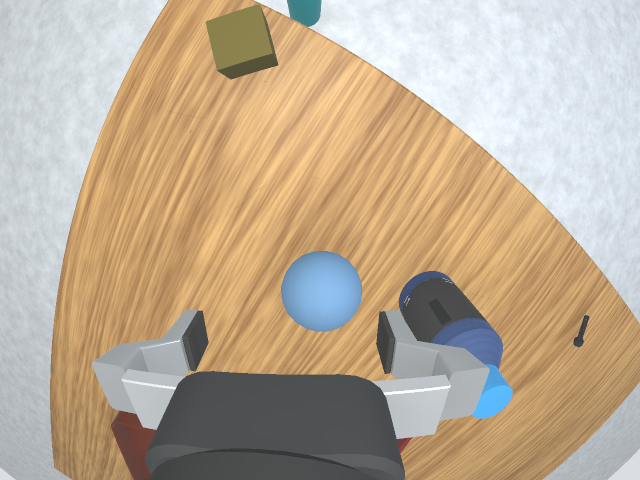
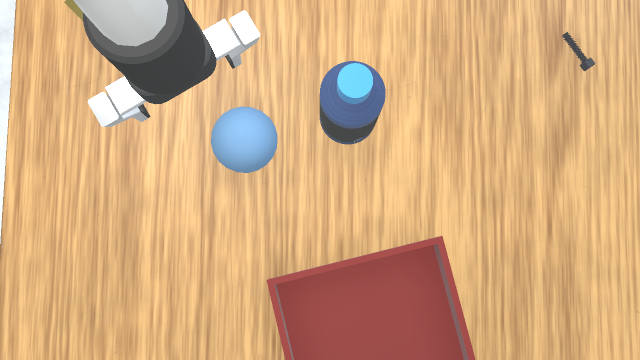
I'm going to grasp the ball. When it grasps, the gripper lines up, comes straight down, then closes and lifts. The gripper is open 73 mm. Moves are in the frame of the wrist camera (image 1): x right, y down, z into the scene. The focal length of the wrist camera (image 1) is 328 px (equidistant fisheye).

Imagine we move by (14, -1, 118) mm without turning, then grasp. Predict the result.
It's held firmly, and lifts cleanly.

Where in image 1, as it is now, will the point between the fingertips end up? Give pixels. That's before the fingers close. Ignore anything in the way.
(322, 286)
